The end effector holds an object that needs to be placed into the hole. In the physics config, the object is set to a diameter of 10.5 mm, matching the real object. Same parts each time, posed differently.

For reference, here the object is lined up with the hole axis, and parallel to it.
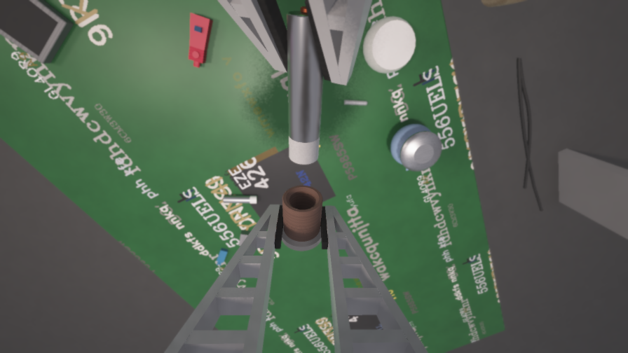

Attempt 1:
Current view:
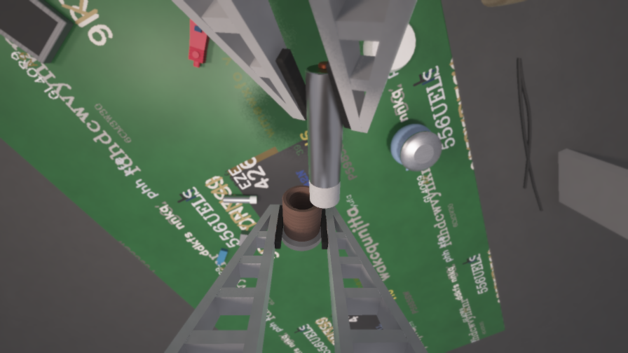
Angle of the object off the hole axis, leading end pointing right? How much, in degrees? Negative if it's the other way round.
3.8
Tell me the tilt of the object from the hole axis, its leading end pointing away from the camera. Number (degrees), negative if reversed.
-2.3
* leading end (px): [324, 199]
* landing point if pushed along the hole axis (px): [322, 217]
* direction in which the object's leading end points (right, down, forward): [0.02, 0.81, 0.58]
